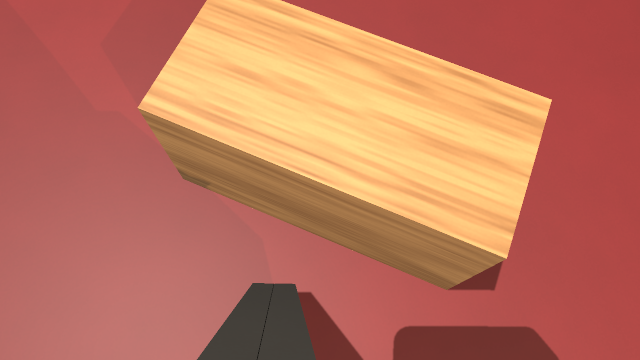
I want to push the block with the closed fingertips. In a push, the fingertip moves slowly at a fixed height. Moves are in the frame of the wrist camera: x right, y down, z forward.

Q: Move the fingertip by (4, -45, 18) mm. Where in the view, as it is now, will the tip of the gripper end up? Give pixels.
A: (289, 168)

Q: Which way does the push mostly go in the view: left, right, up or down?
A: up

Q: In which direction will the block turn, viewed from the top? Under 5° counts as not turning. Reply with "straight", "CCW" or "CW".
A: CW
